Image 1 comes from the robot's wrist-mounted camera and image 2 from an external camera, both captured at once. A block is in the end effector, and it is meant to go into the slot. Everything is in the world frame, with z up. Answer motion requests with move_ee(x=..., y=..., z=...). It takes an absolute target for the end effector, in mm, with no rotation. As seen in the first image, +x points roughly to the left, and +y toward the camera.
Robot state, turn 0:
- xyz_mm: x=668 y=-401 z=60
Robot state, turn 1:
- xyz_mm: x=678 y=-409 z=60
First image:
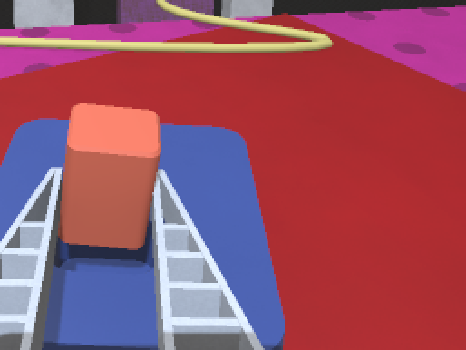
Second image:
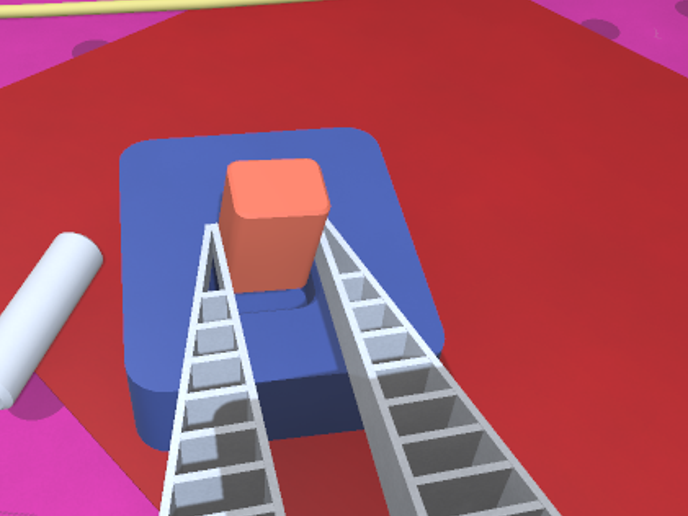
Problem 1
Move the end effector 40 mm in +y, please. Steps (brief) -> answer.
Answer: Now at x=678 y=-409 z=60
Move by x=0 y=40 z=0
x: 678 + 0 = 678
y: -409 + 40 = -369
z: 60 + 0 = 60
Answer: move_ee(x=678, y=-369, z=60)
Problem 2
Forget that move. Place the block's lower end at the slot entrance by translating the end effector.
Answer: move_ee(x=677, y=-413, z=51)
